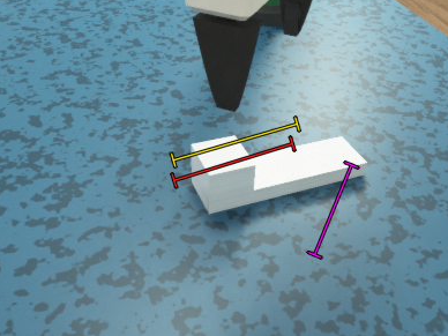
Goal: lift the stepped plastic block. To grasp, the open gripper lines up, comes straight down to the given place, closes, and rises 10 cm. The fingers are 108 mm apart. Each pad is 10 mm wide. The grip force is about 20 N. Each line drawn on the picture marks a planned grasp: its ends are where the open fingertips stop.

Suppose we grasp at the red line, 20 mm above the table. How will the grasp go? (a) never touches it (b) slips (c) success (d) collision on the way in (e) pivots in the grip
c
